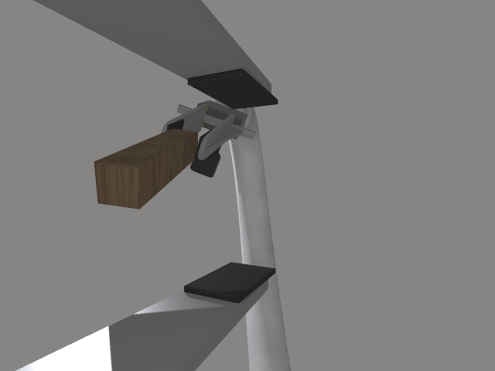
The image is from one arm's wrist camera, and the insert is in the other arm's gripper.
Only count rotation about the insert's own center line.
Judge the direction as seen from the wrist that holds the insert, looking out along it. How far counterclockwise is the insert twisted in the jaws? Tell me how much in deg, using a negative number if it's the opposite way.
-13

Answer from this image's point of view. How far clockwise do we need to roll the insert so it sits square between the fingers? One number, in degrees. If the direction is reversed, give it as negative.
13
